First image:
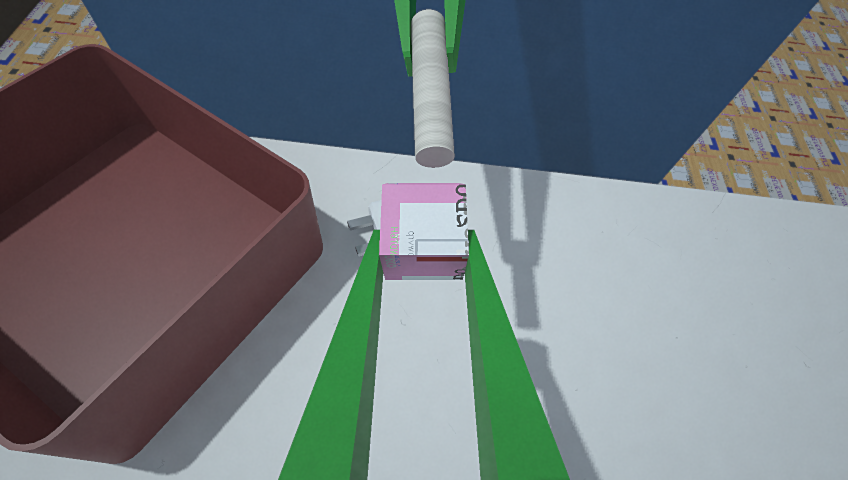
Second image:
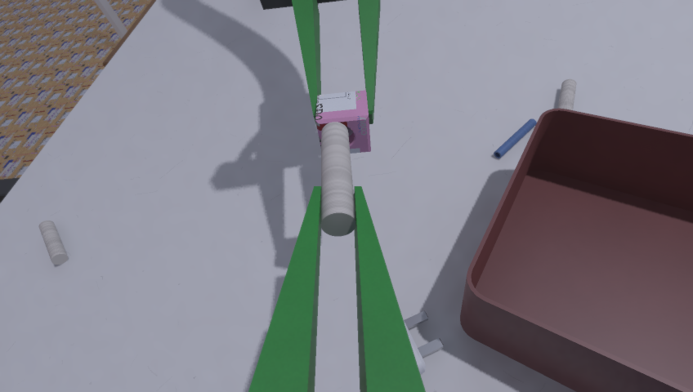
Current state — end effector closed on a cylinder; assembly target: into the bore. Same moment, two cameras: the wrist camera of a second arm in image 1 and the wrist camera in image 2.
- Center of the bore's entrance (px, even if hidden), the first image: [427, 197]
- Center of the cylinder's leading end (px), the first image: [434, 157]
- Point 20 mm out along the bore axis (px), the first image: [427, 152]
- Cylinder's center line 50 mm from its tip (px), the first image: [429, 49]
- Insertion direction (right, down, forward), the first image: [0.00, 0.92, -0.40]
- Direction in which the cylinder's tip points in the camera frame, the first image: [0.03, 0.93, -0.37]
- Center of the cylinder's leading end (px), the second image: [334, 133]
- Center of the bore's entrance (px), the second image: [341, 137]
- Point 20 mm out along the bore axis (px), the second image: [342, 160]
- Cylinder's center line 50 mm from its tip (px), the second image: [337, 200]
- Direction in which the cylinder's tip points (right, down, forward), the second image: [-0.05, -0.69, 0.72]
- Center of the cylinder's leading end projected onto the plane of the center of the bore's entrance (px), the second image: [335, 122]
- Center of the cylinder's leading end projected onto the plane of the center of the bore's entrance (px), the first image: [435, 182]

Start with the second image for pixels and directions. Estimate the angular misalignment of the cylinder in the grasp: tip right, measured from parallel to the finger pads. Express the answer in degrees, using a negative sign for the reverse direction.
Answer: -2

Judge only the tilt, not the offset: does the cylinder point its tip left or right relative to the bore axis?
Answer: Left

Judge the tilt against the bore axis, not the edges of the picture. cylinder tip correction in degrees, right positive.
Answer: 2

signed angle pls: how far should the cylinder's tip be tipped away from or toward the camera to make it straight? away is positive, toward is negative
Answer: -2°

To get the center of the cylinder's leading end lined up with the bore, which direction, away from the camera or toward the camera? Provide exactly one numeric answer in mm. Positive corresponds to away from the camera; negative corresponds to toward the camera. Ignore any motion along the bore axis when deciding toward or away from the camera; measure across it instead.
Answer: 10.2

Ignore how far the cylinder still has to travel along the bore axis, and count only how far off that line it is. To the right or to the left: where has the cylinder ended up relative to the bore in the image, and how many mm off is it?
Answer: To the left, 3.7 mm

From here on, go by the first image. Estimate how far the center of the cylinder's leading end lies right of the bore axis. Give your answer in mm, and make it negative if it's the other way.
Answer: 2.7

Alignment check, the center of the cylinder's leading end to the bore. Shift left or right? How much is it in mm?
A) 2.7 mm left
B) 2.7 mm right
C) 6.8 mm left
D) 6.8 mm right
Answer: A
